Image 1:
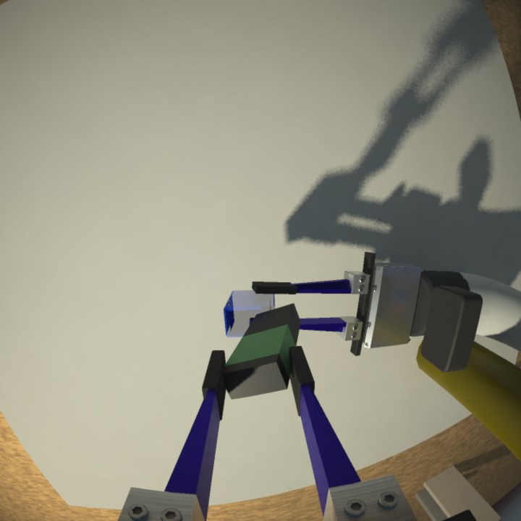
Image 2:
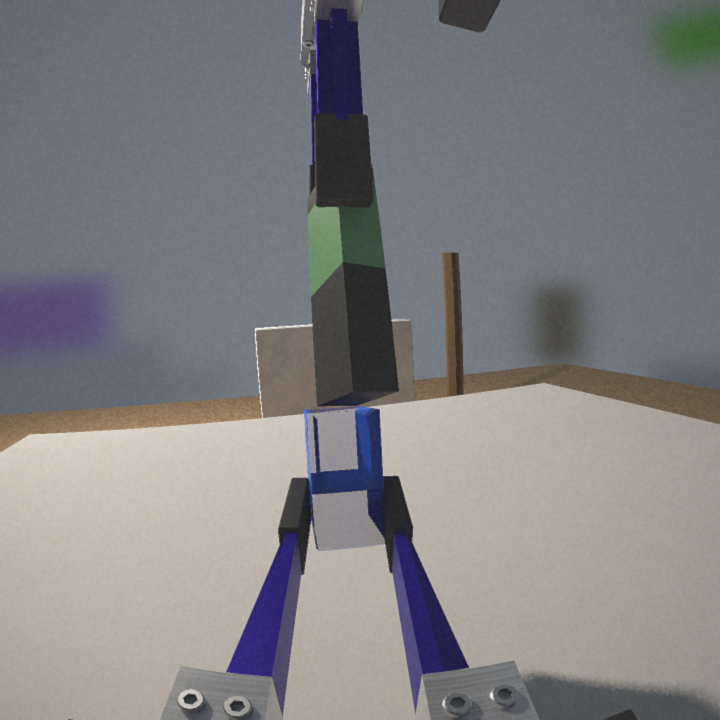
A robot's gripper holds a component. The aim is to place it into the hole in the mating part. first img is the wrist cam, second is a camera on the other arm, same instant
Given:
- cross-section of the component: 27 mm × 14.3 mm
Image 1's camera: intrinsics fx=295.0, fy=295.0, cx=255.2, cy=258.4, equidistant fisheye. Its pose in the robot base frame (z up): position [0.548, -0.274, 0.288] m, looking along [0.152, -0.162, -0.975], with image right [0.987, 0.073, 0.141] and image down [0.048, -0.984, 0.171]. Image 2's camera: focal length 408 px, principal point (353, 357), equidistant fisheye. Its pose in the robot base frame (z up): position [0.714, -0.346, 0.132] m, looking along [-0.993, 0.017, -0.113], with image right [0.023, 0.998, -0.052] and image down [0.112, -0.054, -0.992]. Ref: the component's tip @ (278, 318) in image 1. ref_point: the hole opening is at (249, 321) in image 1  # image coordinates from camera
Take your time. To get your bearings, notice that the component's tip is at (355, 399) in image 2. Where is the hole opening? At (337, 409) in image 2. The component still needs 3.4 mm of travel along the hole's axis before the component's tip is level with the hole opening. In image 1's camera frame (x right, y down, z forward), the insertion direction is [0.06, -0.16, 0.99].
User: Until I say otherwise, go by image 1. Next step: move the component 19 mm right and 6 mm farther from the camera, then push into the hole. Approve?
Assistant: No. That move goes the wrong way. Swing the component's tail end 9° right, pivoting on its tip. Roll it 17° clockwise, as seen from its tail end. Shift the component 19 mm left and 6 mm farther from the camera. Then guide it straight in.

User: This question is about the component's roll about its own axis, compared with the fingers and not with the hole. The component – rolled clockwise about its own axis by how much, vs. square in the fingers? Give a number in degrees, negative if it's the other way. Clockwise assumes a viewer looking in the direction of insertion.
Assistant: -18
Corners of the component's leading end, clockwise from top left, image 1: (256, 314), (293, 302), (300, 322), (263, 332)
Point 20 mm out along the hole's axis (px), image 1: (247, 333)
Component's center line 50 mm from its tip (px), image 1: (265, 351)
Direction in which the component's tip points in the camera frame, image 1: [0.21, -0.16, 0.96]
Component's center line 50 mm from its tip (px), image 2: (343, 250)
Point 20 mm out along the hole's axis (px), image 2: (334, 352)
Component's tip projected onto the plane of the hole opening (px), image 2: (355, 411)
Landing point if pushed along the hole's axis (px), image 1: (278, 316)

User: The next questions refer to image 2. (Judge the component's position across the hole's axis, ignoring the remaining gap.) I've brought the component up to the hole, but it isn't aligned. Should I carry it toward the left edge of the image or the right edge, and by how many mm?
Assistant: The left edge, 6 mm
